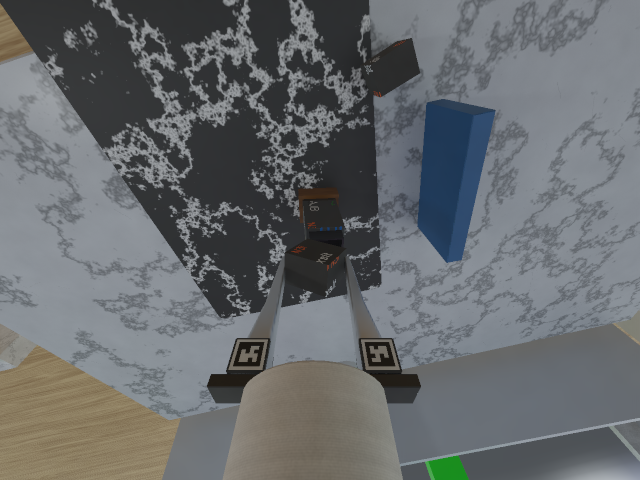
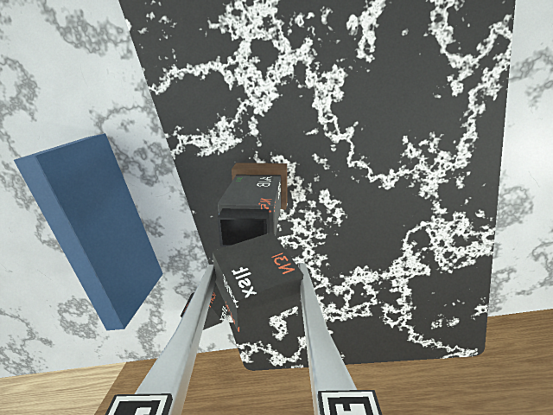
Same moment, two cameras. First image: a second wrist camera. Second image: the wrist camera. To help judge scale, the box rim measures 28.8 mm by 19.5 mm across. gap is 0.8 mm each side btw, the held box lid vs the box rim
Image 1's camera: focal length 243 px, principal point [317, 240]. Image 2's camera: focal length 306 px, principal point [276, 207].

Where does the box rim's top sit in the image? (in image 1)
[326, 248]
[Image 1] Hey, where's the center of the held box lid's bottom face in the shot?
[325, 257]
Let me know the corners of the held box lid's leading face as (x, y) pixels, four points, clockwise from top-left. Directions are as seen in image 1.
[307, 238], [346, 248], [343, 276], [306, 265]
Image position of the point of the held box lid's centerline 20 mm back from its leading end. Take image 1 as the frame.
[313, 267]
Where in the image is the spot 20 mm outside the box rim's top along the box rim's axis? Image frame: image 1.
[330, 263]
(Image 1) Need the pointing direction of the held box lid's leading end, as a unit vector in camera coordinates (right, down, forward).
[0.45, -0.31, 0.84]
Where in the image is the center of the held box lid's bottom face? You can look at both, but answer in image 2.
[243, 257]
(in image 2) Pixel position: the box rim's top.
[242, 233]
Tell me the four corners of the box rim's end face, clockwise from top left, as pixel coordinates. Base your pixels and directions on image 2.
[217, 217], [266, 218], [267, 248], [220, 246]
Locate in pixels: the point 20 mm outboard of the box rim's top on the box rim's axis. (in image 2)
[235, 251]
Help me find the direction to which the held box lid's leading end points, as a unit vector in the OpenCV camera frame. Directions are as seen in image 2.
[-0.46, -0.56, 0.68]
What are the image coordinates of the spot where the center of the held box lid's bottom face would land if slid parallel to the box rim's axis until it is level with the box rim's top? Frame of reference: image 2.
[249, 240]
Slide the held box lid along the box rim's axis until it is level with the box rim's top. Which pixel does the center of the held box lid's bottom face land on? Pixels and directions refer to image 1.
[322, 244]
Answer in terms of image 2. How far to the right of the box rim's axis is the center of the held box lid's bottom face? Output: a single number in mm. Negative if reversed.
+5.1
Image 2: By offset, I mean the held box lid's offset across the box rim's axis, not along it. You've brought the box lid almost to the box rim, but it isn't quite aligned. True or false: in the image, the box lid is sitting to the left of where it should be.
False
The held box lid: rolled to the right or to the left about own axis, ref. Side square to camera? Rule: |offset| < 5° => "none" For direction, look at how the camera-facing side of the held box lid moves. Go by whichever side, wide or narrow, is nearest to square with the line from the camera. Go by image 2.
Right
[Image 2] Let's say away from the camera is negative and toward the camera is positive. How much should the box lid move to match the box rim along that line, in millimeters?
+3.3 mm
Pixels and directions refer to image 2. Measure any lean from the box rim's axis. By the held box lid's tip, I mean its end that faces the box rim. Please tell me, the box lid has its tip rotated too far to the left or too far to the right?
Too far to the left.
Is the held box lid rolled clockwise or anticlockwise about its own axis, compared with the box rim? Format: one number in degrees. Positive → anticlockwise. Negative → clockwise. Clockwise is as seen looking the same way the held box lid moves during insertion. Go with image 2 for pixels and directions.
-1
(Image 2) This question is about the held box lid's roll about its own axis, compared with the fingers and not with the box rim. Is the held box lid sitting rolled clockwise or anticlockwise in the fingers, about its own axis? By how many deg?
4° clockwise
